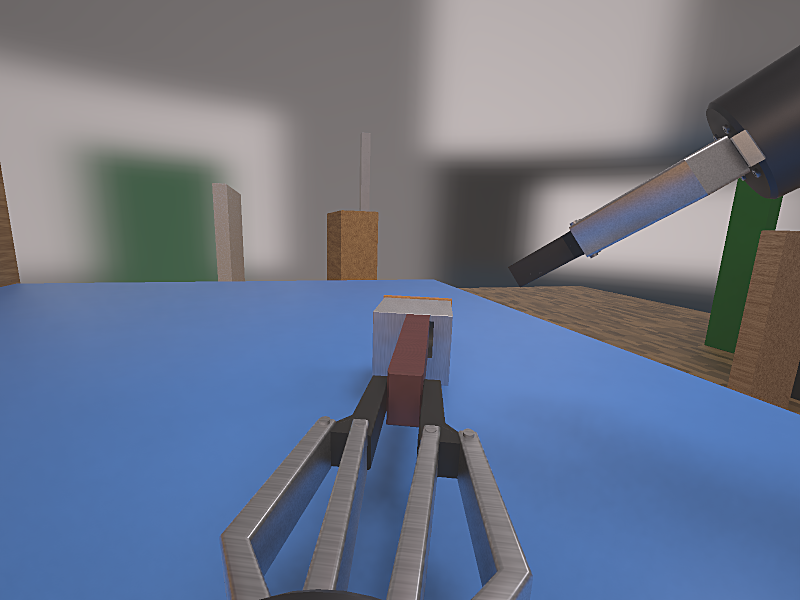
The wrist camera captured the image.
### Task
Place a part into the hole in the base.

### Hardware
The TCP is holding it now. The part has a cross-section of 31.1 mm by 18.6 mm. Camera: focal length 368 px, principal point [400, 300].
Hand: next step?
Swing the part's tail end 2° nearer to the camera, pivoting on its tip. Move the part 4 mm to the right and 7 mm further from the camera. Then push it straight in.

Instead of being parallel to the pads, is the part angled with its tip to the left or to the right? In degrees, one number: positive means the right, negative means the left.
0

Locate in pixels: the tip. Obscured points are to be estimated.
[417, 332]

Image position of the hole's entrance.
[421, 339]

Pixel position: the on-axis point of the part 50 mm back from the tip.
[412, 355]

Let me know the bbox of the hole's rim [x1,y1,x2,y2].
[409, 320, 434, 358]

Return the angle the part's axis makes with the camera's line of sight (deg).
19°

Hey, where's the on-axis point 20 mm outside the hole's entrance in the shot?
[420, 346]

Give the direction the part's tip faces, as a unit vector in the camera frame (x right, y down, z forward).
[0.11, -0.23, 0.97]

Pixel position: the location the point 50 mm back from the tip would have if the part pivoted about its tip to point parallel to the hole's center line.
[413, 352]

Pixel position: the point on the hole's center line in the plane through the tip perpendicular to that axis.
[421, 342]

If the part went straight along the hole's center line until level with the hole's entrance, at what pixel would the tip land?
[418, 329]

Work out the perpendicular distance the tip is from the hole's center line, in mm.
8 mm
